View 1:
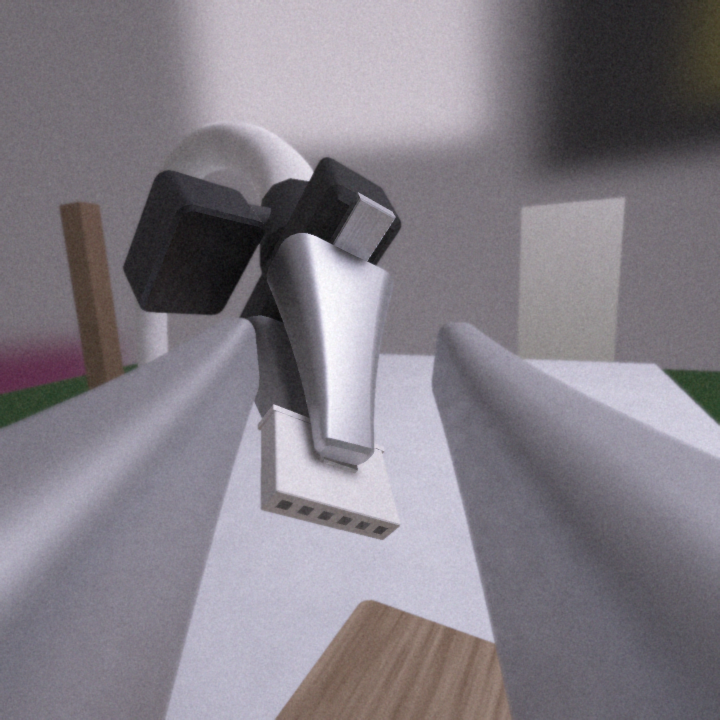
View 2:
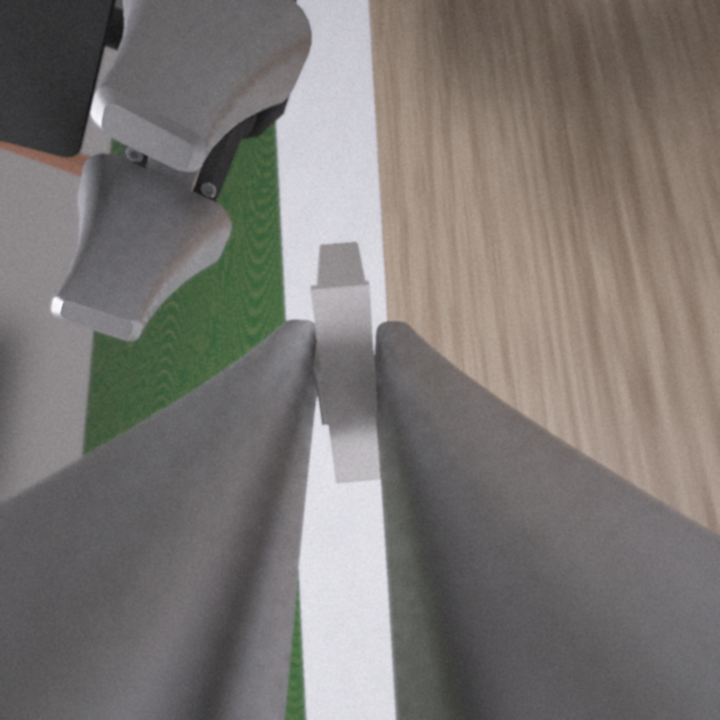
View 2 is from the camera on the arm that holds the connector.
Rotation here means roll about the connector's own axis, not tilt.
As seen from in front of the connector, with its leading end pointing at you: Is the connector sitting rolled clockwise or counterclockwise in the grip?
Clockwise
